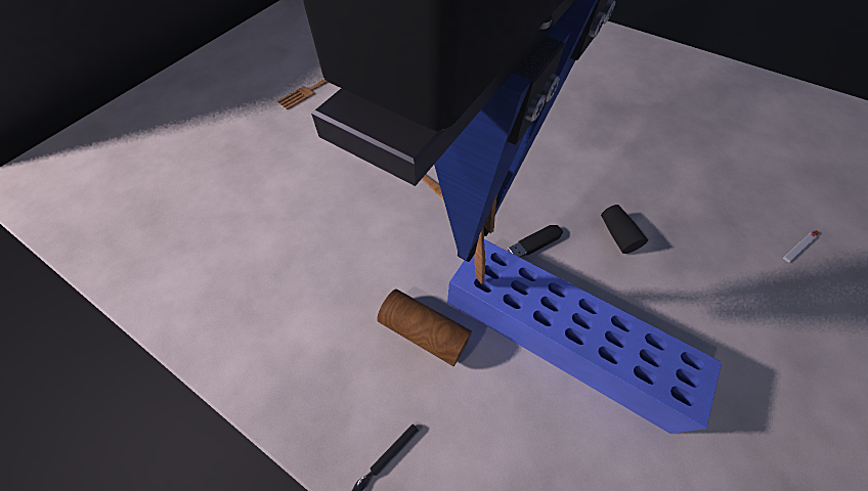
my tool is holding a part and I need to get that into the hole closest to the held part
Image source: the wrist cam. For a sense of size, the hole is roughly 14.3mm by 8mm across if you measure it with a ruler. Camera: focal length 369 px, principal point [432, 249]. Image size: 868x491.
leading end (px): [479, 280]
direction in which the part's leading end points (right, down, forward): [0.12, 0.36, 0.92]
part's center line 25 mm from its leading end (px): [479, 269]
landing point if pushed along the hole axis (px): [479, 282]
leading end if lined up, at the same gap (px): [484, 282]

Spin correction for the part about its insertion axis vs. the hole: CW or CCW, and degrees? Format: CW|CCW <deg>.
CCW 24
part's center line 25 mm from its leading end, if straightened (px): [484, 263]
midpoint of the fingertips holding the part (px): [474, 241]
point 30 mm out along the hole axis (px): [489, 265]

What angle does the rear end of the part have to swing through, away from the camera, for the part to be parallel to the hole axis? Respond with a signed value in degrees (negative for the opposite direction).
11

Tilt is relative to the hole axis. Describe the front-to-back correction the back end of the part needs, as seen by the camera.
Leaning away from the camera

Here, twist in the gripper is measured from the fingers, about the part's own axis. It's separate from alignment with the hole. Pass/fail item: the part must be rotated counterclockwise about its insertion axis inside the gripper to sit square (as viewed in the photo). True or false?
True

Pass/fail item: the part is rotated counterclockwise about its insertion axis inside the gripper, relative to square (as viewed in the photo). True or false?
False

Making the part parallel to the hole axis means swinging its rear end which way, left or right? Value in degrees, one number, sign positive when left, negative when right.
-4

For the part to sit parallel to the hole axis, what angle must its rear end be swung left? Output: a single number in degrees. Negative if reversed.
-4
